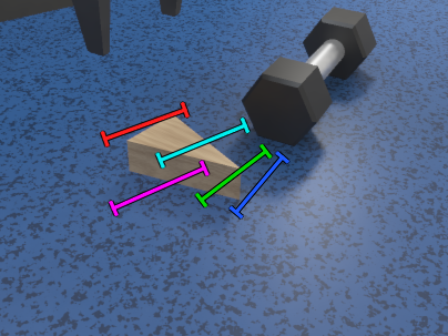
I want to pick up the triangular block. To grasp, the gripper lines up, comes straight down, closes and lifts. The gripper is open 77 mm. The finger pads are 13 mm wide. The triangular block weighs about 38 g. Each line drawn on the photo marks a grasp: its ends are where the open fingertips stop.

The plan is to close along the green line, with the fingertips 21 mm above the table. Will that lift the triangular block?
Yes.
